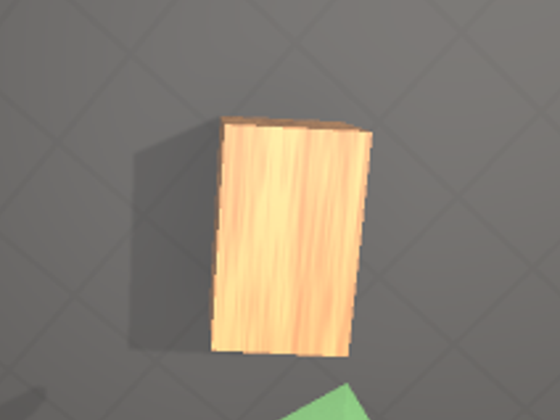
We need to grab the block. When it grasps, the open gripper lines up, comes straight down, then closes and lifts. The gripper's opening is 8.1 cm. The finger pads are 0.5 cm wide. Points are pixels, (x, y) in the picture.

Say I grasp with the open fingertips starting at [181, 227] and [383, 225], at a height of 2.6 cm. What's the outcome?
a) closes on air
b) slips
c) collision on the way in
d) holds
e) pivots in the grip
d
